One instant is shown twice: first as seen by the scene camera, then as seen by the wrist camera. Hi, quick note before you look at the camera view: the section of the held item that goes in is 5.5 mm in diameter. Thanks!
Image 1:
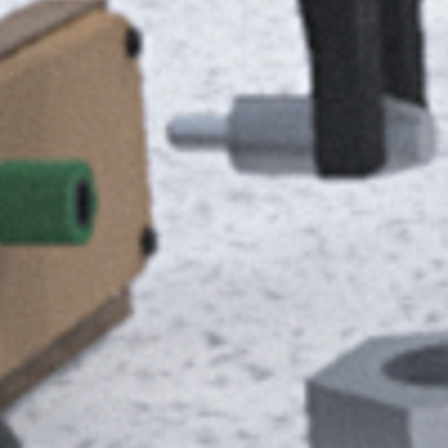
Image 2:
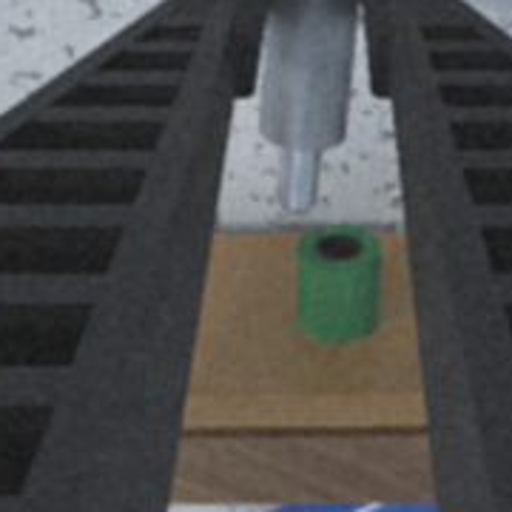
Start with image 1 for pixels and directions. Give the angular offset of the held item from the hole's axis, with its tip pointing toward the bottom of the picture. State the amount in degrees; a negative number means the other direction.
-1
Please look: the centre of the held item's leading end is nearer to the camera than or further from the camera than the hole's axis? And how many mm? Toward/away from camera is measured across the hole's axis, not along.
3.9 mm further
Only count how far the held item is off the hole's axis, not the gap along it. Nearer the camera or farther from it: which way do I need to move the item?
Nearer the camera.
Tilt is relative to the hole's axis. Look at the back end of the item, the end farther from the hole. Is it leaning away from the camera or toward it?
Toward it
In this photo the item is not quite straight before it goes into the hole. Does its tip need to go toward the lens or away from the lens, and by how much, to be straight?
Toward the lens, 5°
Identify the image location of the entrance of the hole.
(82, 203)
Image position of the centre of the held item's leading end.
(171, 133)
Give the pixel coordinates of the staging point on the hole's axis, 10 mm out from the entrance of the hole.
(148, 203)
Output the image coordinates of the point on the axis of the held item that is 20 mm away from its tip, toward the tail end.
(300, 135)
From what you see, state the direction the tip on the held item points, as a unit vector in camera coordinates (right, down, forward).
[-0.92, 0.00, 0.39]
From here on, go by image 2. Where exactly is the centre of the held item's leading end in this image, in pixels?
(295, 205)
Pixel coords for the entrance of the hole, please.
(338, 247)
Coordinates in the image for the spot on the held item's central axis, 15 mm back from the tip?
(305, 102)
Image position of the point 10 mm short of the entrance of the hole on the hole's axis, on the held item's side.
(338, 186)
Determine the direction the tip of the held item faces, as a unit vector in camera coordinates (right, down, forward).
[-0.09, 0.94, 0.32]
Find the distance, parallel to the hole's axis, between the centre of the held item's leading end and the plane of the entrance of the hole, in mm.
12.1 mm
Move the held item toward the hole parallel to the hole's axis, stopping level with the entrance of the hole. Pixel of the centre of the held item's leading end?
(296, 283)
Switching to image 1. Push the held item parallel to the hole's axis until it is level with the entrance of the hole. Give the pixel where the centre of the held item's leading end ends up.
(92, 133)
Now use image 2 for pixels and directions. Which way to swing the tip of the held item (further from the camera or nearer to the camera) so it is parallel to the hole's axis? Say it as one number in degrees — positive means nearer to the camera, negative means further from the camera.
0
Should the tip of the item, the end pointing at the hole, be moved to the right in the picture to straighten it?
Yes
